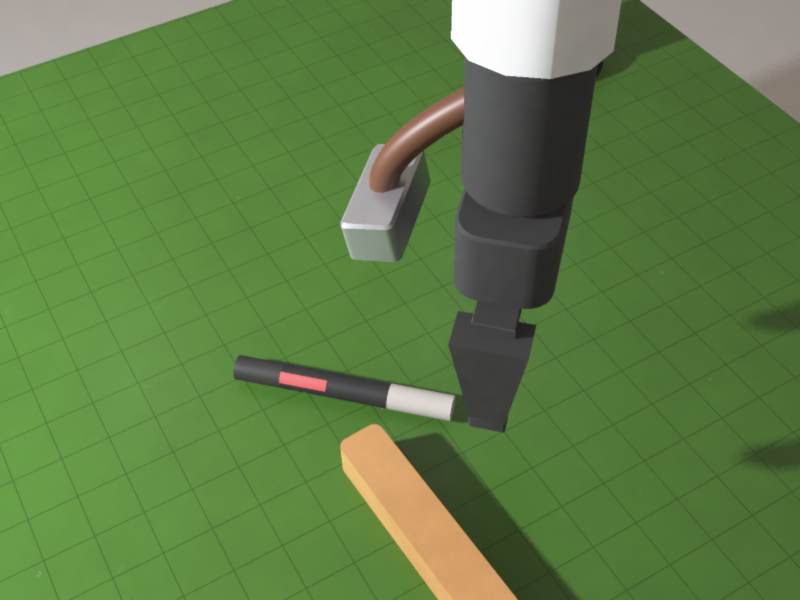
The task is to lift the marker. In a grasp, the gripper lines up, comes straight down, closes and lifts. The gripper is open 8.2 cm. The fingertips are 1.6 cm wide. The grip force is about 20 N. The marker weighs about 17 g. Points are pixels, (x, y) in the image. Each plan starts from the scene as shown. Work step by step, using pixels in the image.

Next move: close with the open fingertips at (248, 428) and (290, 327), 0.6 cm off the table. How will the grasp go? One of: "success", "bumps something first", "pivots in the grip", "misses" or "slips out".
Way in: clear.
The fingers overlap it by 1.0 cm from their tips.
Width at the pads: 1.5 cm
Once gripped, the pads press on it head-on.
Weight: about 17 g
Center of mass: (343, 387), 4.9 cm horizontally from the middle of where it's gripped
The pads can hold that.
Answer: success

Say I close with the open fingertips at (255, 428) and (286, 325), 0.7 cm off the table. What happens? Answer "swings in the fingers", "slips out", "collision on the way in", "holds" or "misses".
Way in: clear.
The fingers overlap it by 0.9 cm from their tips.
Width at the pads: 1.7 cm
Once gripped, the pads press on it head-on.
Weight: about 17 g
Center of mass: (343, 387), 4.8 cm horizontally from the middle of where it's gripped
The pads can hold that.
Answer: holds
